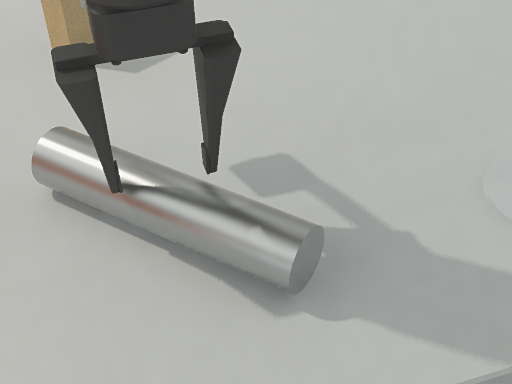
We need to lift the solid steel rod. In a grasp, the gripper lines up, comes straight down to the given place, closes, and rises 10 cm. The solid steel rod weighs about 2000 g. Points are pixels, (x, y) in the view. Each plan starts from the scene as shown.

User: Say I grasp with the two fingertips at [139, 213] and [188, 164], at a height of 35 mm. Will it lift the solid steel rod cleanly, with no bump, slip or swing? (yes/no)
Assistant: no

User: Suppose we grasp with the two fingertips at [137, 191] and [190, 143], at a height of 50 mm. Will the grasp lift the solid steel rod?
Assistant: No
